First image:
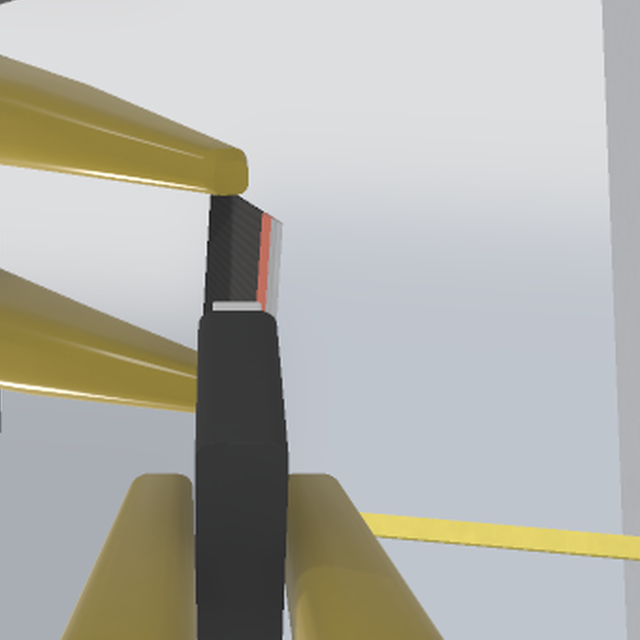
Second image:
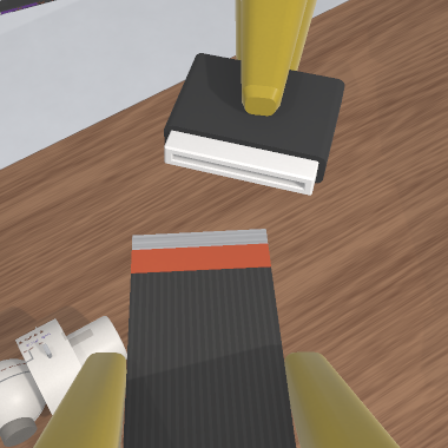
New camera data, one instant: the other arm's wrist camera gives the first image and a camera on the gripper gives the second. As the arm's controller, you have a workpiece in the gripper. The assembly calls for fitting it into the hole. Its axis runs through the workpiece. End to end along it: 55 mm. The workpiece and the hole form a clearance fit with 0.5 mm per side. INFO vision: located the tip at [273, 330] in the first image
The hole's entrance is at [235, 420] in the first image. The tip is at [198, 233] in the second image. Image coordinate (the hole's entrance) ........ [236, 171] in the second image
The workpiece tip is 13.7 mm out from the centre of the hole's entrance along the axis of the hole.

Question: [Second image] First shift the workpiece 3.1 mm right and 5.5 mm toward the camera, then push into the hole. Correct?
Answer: Not yet. Swing the workpiece's rear end 15.6° left and 11.9° away from the camera, pivoting on its tip. Roll it 4.4° clockwise, as seen from its rear end. Then make that move, and guide it straight in.
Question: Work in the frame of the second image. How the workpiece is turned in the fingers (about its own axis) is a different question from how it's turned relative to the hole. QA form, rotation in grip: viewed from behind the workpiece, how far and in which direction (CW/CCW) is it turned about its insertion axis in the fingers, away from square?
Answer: 3.8° CCW
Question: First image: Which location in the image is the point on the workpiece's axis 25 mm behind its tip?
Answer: [238, 292]
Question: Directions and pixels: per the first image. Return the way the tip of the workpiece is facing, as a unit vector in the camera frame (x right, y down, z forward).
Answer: [0.12, 0.09, -0.99]
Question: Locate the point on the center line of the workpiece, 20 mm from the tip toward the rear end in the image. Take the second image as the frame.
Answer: [202, 312]
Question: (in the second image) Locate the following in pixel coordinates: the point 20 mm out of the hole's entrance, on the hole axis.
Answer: [210, 248]
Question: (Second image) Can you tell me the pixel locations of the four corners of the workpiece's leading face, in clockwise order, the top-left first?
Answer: [134, 235], [263, 228], [263, 231], [135, 237]
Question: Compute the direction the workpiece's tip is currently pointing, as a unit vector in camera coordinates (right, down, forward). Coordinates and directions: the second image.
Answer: [0.01, -0.64, 0.77]
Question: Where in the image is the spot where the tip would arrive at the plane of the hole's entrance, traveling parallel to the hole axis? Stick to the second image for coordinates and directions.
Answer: [216, 182]
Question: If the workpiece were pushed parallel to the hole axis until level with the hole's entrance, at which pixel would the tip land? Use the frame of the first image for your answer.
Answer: [278, 391]
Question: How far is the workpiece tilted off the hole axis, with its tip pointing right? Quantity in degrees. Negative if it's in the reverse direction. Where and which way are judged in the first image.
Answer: 9.7
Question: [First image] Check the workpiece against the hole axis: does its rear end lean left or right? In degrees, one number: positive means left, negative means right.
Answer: 9.7
